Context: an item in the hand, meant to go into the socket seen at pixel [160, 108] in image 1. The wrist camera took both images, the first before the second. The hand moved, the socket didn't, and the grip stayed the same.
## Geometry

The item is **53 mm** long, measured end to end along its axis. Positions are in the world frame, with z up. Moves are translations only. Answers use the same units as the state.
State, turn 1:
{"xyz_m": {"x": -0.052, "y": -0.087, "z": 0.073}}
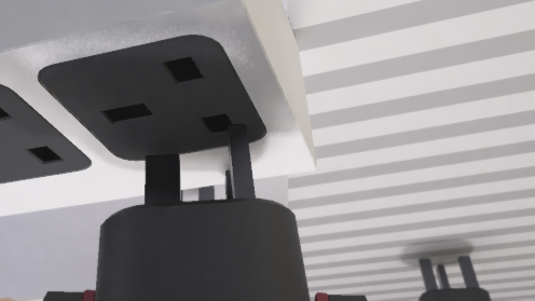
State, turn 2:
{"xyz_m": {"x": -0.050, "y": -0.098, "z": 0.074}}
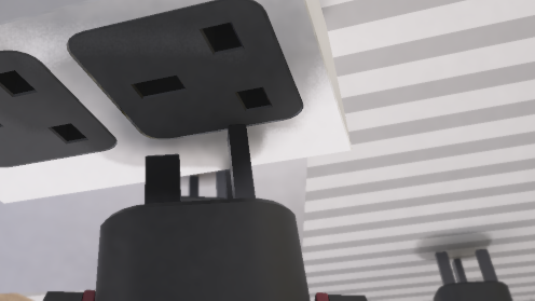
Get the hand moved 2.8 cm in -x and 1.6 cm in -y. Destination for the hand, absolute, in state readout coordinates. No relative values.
{"x": -0.078, "y": -0.114, "z": 0.074}
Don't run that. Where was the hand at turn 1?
{"x": -0.052, "y": -0.087, "z": 0.073}
